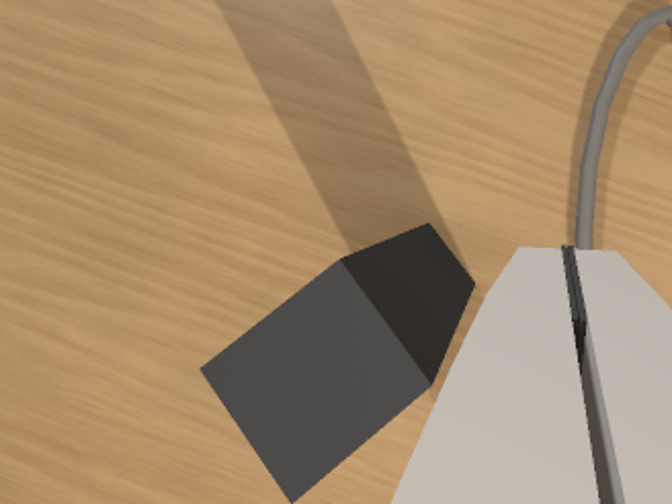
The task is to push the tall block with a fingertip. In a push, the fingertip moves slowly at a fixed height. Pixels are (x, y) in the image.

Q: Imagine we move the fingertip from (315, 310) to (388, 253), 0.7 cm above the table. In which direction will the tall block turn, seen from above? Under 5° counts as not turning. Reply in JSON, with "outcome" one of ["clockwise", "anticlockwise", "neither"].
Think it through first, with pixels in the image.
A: In the image, it goes mostly right.
The center of mass is at (385, 311). Projected to the push's height, it's at (415, 283).
The push's line passes above the center of mass.
Pushing right, above the center of mass, turns it clockwise.
Answer: {"outcome": "clockwise"}
